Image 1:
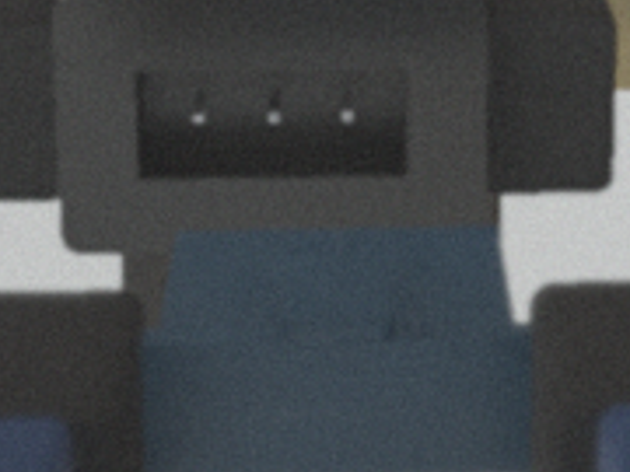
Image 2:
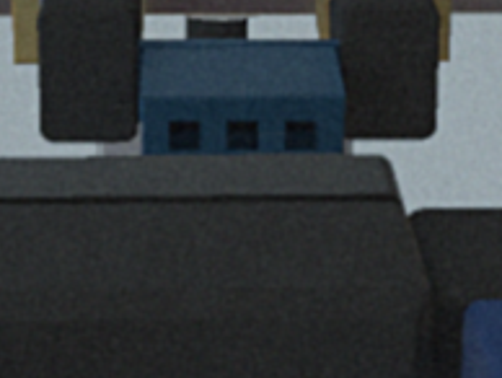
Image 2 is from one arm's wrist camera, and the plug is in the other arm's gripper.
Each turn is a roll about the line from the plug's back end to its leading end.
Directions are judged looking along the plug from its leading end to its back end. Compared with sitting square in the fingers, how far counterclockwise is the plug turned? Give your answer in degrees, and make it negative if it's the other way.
0
